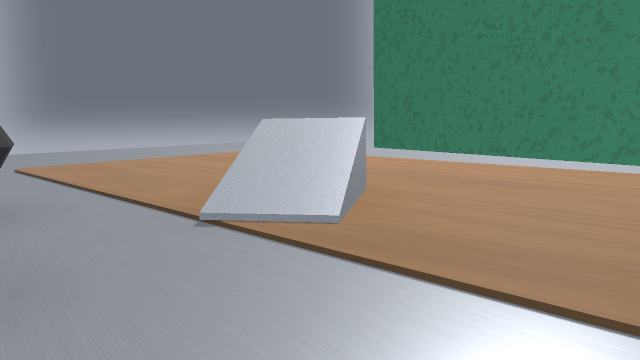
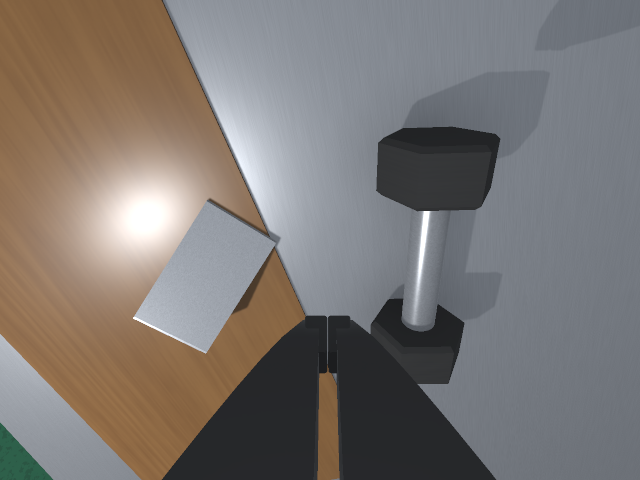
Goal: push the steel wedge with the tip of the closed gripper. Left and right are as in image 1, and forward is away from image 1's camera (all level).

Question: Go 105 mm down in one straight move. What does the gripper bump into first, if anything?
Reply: Nothing
